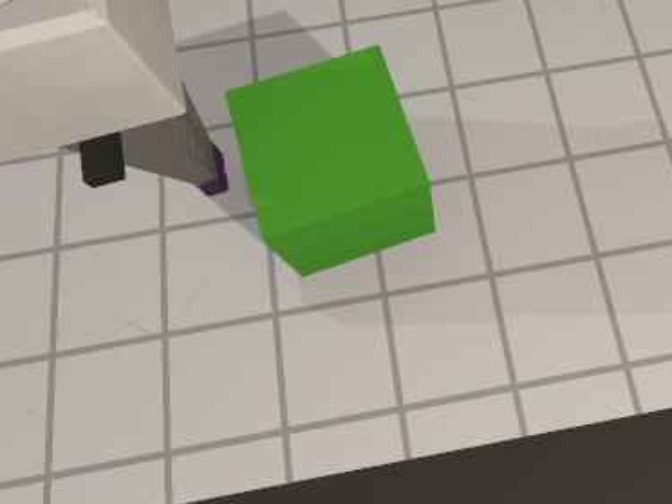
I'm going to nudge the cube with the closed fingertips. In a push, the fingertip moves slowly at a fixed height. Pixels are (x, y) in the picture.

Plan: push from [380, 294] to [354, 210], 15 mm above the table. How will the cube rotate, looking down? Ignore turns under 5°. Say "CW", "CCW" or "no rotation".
no rotation
